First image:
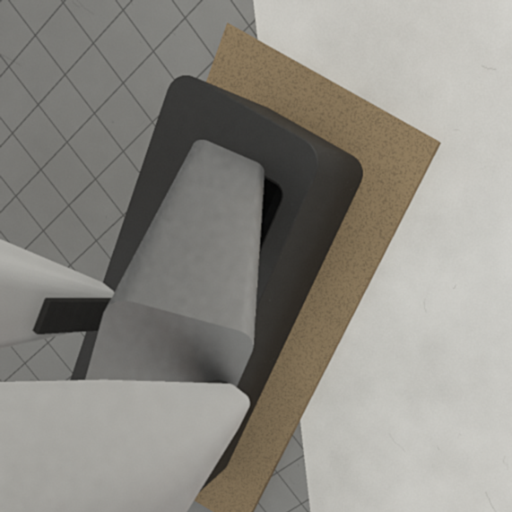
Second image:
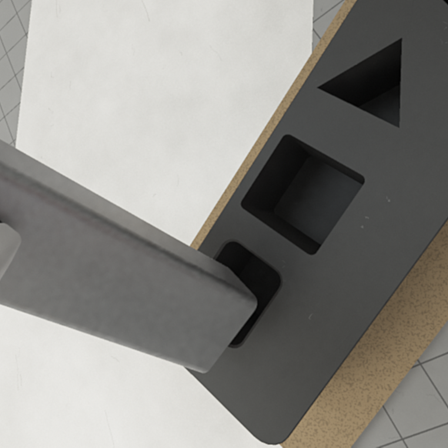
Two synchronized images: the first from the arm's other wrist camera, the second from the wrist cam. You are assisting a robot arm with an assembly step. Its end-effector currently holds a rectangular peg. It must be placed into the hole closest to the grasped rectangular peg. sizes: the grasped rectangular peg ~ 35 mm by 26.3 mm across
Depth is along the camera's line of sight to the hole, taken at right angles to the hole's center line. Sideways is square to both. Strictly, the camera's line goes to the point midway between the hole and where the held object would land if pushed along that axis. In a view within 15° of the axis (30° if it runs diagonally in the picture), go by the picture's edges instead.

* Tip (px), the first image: [218, 193]
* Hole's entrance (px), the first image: [238, 213]
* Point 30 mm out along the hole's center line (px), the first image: [195, 213]
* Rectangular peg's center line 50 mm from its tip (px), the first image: [203, 246]
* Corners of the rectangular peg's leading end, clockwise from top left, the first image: [195, 135], [267, 166], [237, 243], [169, 219]
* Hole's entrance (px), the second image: [232, 292]
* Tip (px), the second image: [214, 317]
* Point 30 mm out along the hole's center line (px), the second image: [204, 302]
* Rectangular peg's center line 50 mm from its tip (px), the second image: [115, 272]
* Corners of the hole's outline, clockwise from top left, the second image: [229, 236], [285, 278], [235, 351], [185, 305]
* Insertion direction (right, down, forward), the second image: [0.46, 0.13, 0.88]
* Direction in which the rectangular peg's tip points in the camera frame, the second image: [0.70, 0.48, 0.53]
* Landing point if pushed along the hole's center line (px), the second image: [228, 310]
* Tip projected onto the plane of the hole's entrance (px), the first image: [239, 194]

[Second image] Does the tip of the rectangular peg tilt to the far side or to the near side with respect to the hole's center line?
Near side

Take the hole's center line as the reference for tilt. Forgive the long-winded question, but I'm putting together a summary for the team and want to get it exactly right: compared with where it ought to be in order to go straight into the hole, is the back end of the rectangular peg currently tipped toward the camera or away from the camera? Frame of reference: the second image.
Away

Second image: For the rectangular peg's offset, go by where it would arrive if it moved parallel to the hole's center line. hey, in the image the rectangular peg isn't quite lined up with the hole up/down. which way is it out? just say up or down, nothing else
down

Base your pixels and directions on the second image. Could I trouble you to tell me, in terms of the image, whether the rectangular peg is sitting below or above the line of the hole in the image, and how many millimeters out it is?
Below, 6.2 mm

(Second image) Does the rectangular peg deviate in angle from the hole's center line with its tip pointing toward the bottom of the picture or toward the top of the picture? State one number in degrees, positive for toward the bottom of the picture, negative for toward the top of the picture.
30.0

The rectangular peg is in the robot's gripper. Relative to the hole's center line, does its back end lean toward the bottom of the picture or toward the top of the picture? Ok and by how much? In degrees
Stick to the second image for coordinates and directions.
Up, 30.0 degrees

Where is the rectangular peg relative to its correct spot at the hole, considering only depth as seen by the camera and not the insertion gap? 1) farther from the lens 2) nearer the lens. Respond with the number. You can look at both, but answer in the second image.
1

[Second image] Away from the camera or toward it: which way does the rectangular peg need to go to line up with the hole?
toward

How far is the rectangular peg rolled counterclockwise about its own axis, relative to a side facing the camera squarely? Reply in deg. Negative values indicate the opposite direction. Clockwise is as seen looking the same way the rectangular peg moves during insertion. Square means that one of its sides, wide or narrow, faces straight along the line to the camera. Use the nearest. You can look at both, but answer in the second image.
-21.8
